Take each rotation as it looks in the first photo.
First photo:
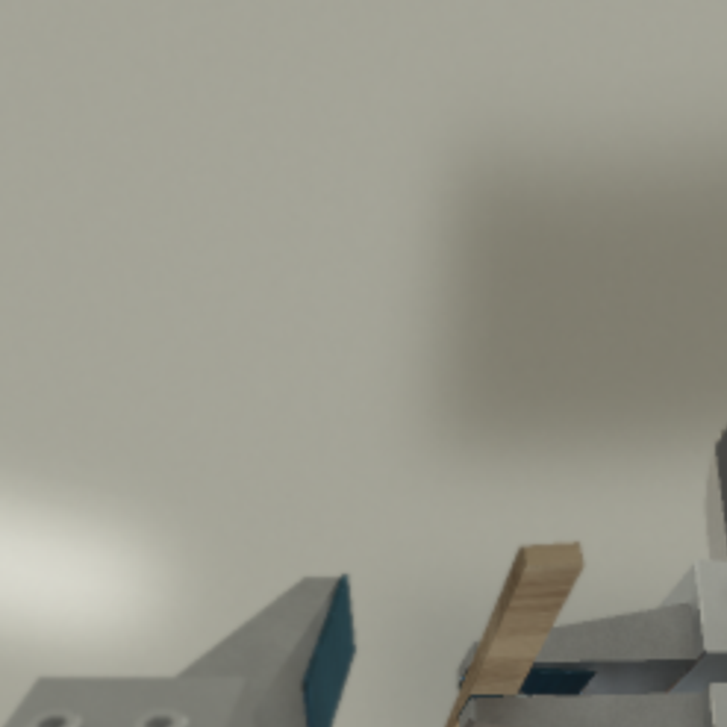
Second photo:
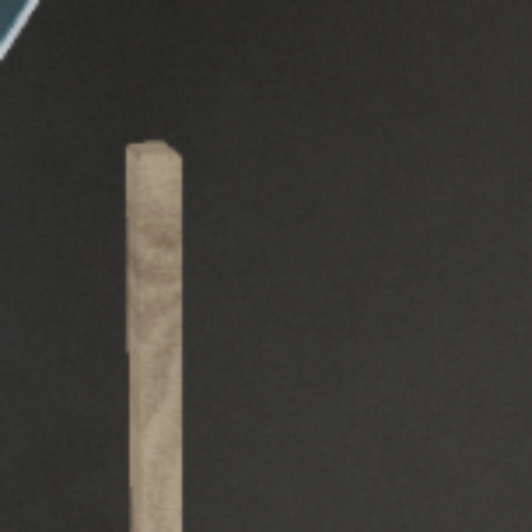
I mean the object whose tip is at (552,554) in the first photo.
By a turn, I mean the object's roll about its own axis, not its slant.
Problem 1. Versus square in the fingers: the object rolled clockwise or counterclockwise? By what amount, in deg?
8° counterclockwise
